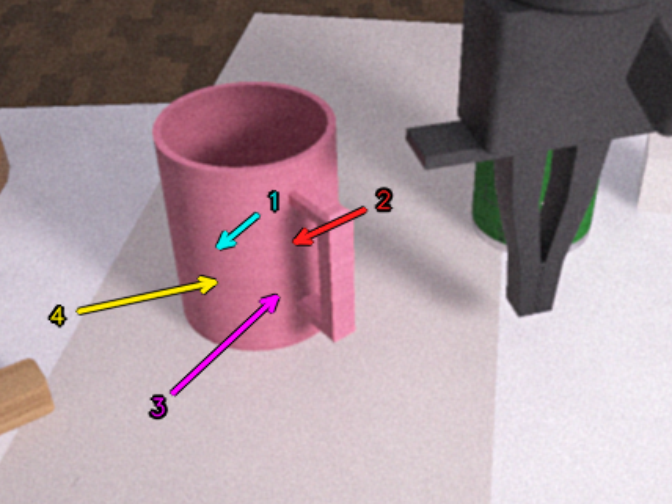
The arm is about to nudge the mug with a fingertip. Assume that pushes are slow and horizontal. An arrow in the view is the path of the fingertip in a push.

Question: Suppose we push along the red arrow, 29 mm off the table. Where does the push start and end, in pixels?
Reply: From (364, 209) to (296, 241)

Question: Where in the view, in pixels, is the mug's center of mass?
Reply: (263, 234)

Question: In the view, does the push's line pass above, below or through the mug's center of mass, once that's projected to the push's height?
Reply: Through it

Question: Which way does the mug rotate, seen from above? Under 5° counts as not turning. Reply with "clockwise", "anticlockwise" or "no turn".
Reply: no turn
